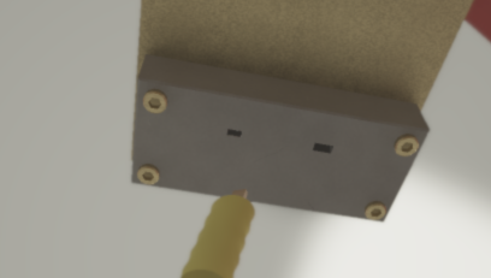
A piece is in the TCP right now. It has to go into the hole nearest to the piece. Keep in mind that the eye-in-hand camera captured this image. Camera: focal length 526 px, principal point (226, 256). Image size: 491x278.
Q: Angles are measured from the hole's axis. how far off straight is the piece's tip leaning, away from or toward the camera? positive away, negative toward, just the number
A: +5°
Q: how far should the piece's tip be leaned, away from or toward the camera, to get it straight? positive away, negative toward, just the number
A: -5°
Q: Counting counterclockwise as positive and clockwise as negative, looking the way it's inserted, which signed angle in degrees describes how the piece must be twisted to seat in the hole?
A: -27°
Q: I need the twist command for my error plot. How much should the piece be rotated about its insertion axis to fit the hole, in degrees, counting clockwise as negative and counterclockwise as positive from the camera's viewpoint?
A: -27°
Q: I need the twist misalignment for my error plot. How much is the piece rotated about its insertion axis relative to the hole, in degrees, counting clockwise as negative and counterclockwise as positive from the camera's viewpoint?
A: 27°
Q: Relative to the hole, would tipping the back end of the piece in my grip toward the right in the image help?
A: Yes
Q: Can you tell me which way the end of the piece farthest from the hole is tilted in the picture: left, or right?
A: Left
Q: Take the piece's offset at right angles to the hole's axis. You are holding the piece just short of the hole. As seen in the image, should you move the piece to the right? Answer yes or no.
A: No
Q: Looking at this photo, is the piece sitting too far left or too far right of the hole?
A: It's sitting too far right.
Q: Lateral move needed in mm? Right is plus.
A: -1.9 mm
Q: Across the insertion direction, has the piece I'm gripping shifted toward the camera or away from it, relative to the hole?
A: It has shifted away from the camera.
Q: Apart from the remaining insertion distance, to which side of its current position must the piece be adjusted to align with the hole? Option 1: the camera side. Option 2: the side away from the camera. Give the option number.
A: 1
